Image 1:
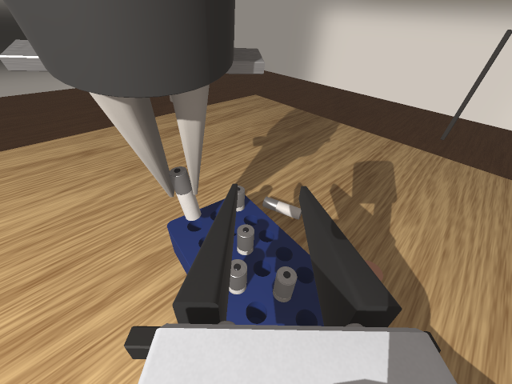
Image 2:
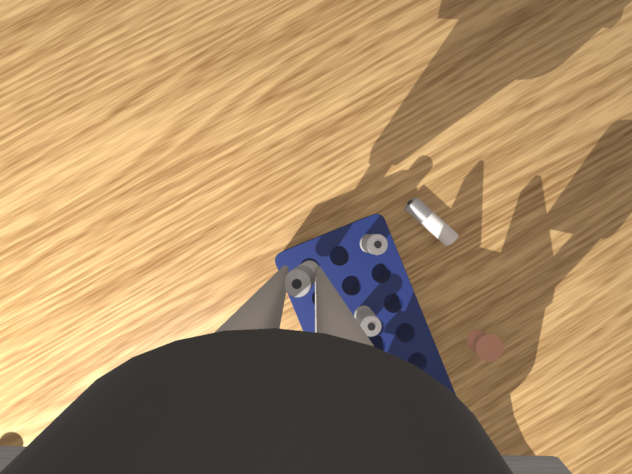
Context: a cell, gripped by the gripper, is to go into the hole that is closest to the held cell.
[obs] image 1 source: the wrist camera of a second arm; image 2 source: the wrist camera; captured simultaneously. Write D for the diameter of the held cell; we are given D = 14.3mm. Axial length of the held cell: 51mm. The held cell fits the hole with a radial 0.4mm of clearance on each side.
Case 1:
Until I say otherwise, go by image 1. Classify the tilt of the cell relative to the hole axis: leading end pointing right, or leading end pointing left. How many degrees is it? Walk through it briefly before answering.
Leading end at (193, 215)
50 mm back along its center line: (177, 171)
If it were straight, that would be at (185, 170)
The difference has a component of 8.3 px left
At about 1.34 px/mm, that's 8.3 / 1.34 = 6.2 mm
Its back end leans asin(6.2 / 50) = 7° that way, so its leading end points right
So: Right, 7°
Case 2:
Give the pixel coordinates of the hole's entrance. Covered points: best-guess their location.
(195, 225)
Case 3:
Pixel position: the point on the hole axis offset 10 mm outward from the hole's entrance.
(193, 218)
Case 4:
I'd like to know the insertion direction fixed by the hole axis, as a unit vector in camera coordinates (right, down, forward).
[-0.05, 0.78, 0.62]
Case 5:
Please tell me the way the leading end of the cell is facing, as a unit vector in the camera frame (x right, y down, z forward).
[0.07, 0.76, 0.64]
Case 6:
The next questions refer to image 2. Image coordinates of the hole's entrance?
(309, 268)
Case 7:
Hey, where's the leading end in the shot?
(309, 270)
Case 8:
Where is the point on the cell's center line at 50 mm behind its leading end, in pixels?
(296, 283)
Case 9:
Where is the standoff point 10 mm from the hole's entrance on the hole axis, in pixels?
(309, 269)
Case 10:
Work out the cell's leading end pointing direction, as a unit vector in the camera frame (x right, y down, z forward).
[0.10, 0.00, 0.99]
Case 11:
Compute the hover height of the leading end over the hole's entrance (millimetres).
13.9 mm
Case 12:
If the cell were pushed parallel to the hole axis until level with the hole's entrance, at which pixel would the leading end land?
(309, 268)
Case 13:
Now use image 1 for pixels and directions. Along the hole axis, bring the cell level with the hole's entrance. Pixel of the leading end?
(195, 225)
